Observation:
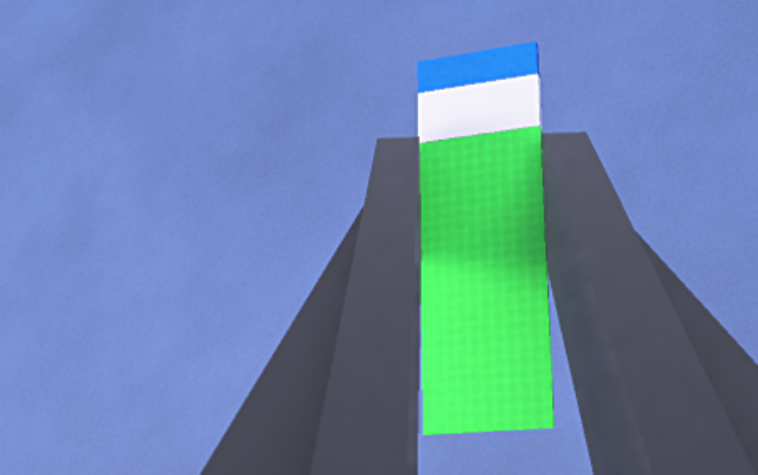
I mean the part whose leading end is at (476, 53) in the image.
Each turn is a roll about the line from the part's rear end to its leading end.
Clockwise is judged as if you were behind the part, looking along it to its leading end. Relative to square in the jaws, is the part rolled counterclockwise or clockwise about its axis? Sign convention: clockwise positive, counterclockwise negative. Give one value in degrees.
-17
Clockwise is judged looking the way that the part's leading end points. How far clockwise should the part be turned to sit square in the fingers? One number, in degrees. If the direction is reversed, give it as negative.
+17
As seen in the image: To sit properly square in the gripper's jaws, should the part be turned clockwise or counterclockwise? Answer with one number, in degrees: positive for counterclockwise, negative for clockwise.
-17
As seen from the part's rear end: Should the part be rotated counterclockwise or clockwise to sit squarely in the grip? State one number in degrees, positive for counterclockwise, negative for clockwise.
-17
